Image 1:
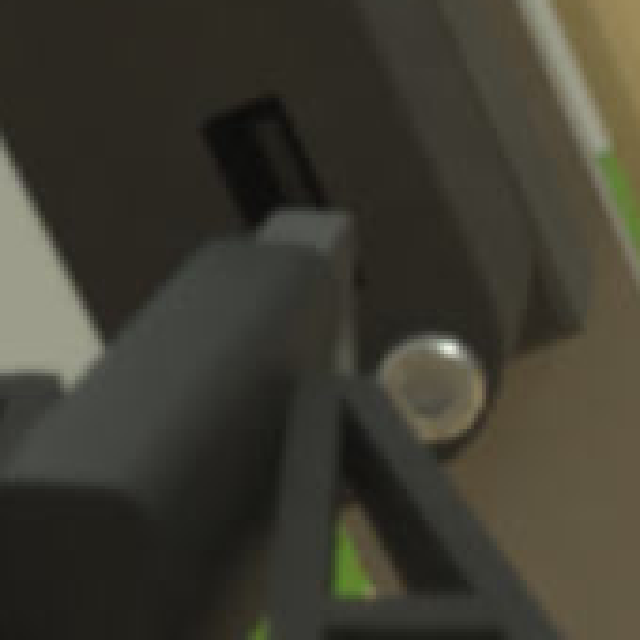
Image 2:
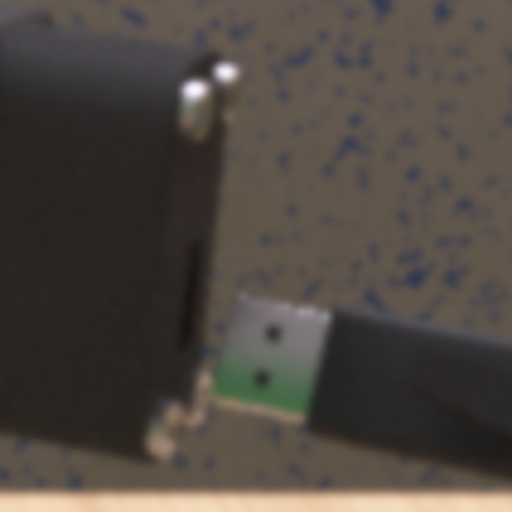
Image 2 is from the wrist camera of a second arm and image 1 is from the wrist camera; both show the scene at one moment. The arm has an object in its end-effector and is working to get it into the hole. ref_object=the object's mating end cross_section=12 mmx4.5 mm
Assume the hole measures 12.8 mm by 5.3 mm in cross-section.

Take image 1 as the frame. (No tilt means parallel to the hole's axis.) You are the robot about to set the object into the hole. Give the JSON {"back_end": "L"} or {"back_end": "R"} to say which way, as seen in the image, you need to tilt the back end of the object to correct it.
{"back_end": "R"}

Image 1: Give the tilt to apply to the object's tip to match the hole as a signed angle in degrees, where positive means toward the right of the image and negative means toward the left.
-4°

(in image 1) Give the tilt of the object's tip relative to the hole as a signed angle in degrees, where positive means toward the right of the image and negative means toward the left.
+4°

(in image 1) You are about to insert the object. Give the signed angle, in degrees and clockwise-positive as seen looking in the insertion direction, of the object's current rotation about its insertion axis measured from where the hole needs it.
+25°

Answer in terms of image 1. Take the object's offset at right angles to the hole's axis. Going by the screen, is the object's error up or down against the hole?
The error is down on the screen.

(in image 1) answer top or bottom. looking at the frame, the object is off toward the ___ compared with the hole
bottom

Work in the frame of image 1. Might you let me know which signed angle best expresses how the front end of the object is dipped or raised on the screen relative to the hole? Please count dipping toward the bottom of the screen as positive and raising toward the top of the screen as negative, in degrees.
-2°

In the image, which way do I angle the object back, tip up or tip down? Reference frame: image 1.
Tip down

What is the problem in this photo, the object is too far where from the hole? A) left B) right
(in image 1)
B

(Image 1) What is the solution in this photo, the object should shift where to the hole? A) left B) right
A

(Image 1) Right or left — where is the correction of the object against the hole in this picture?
Left
